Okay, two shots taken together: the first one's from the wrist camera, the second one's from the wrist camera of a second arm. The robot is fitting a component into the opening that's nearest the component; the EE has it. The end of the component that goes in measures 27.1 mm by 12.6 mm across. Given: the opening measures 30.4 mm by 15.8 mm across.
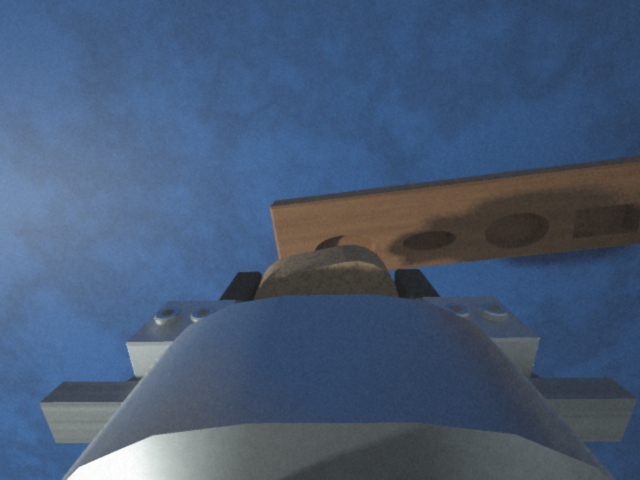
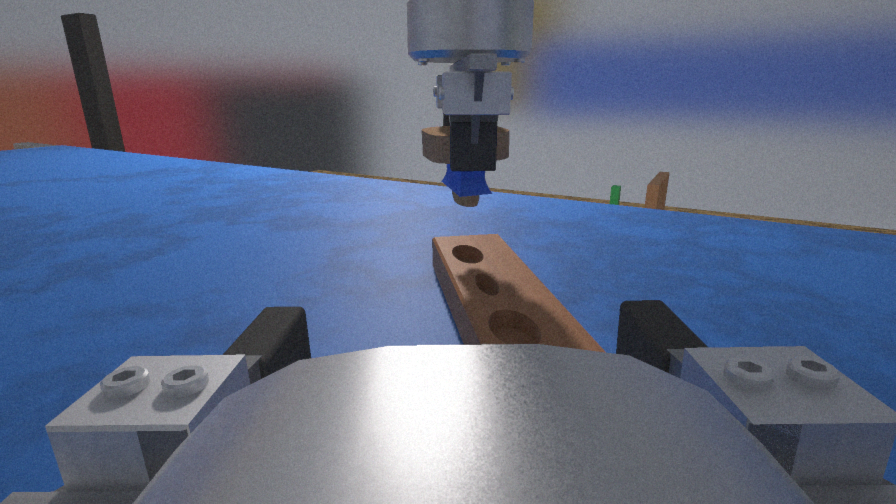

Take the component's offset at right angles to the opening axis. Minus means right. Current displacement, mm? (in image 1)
9.5 mm
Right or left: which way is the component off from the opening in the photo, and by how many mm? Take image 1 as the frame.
Left, 9.5 mm
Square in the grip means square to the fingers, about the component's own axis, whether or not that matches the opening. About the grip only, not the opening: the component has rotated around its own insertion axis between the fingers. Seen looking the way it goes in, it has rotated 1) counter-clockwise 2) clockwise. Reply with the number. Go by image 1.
1
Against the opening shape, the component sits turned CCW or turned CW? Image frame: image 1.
CCW
